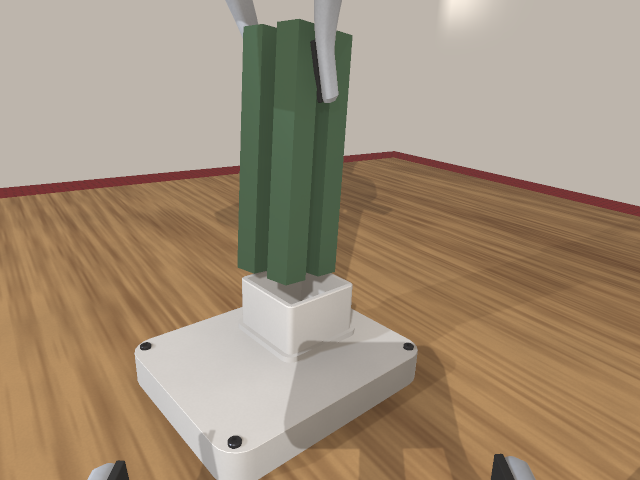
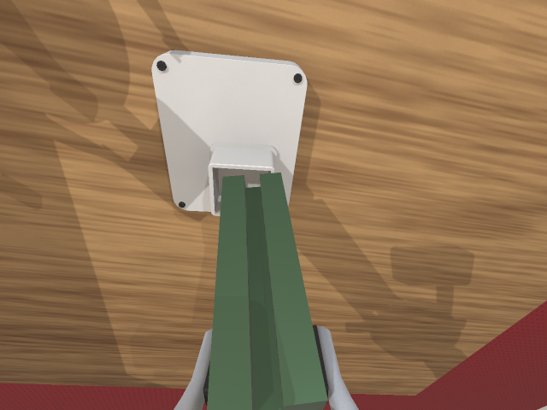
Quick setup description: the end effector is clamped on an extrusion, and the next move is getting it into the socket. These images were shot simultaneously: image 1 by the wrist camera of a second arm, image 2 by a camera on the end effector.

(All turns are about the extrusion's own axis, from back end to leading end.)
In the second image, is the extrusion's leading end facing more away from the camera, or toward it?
Away
